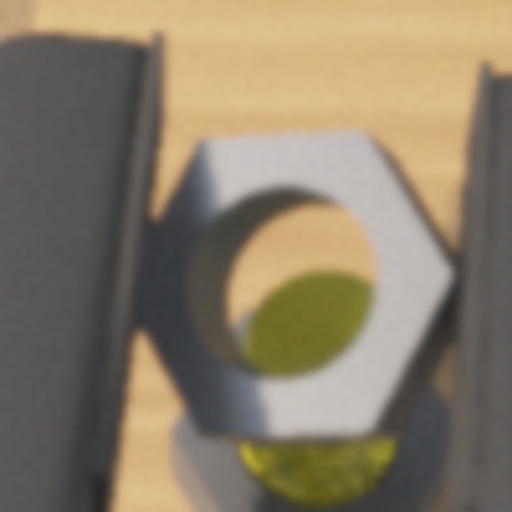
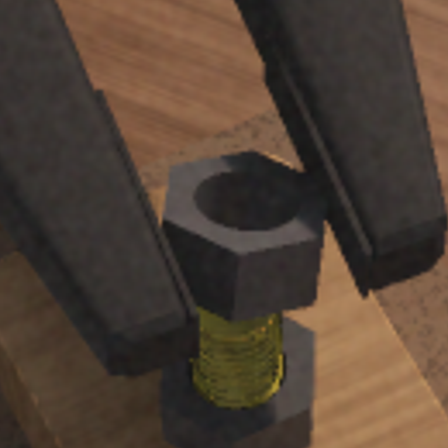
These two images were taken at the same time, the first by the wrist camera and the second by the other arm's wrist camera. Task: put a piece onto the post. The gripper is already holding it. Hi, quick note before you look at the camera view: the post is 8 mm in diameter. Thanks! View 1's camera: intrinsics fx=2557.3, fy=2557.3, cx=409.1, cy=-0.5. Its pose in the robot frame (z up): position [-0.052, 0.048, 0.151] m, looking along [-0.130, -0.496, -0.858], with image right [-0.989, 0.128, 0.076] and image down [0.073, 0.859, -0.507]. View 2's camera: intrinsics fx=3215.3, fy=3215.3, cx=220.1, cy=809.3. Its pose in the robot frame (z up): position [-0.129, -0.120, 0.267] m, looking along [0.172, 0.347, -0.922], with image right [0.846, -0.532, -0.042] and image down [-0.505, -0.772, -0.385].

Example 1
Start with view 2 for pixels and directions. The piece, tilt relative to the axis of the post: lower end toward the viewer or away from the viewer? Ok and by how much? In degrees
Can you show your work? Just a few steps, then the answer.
If it were straight, the piece would be seen about 32° from end-on
It's seen about 55° from end-on
Its rear end leans 55 - 32 = 23° away from the viewer, so its lower end points toward the viewer
Answer: 23° toward
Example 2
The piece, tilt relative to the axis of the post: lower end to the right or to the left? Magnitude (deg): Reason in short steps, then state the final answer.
Lower end at [238, 272]
10 mm back along its center line: [250, 166]
If it were straight, that would be at [234, 202]
The difference has a component of 19.0 px to the right
At about 12.81 px/mm, that's 19.0 / 12.81 = 1.5 mm
Its rear end leans asin(1.5 / 10) = 9° that way, so its lower end points to the left
Answer: 9° left
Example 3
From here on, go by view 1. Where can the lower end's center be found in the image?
[320, 299]
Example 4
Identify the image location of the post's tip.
[328, 342]
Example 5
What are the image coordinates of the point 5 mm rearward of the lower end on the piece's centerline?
[292, 286]
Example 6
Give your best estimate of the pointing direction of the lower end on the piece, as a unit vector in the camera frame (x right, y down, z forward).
[0.21, 0.22, 0.95]
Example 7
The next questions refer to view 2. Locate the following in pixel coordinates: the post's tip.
[232, 297]
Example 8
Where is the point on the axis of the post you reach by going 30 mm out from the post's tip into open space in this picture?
[216, 79]
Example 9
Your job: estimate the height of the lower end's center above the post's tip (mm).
4.0
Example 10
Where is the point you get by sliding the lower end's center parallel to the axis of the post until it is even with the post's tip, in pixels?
[240, 298]
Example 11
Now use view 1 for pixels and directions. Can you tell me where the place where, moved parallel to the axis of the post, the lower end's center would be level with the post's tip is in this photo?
[316, 334]
